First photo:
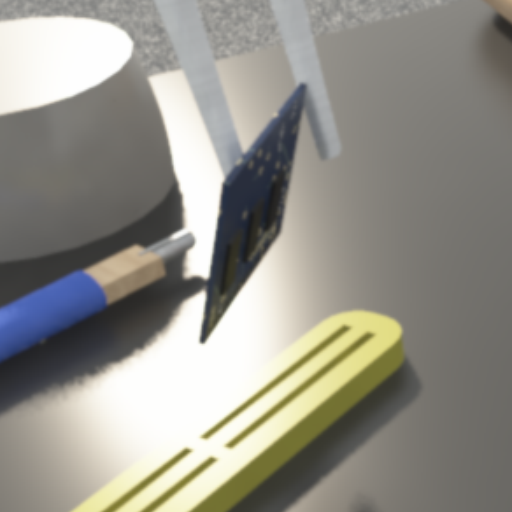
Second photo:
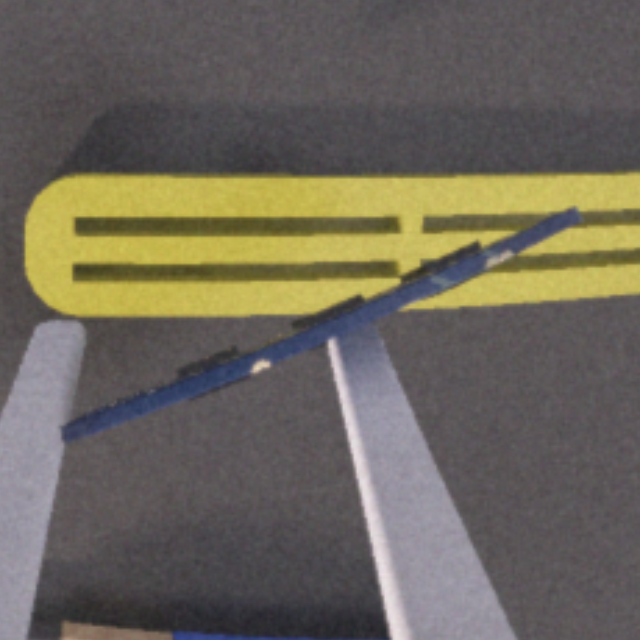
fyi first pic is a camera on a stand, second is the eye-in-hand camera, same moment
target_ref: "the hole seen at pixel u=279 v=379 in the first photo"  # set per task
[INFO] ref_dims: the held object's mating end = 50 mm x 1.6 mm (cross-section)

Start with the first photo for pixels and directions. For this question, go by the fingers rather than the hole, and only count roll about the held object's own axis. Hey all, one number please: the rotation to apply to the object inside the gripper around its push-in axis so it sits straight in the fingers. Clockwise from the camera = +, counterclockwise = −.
22°

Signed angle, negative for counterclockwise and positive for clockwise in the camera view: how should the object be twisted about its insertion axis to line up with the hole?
22°

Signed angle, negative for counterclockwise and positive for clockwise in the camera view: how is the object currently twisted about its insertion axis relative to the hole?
-22°

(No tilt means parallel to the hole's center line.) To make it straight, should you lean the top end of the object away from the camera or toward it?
away

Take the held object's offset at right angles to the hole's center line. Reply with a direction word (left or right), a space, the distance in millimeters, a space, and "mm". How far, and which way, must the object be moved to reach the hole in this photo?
right 4.2 mm

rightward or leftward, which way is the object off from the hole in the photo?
leftward

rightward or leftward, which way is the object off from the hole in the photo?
leftward

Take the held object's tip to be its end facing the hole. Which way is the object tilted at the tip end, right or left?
Left

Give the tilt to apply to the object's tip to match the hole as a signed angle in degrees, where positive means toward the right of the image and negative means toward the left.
+16°

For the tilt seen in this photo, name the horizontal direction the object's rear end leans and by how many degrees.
Right, 16°

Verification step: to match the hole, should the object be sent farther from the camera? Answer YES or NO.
NO

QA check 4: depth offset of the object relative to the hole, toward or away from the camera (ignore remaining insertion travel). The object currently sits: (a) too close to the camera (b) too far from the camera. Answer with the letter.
b
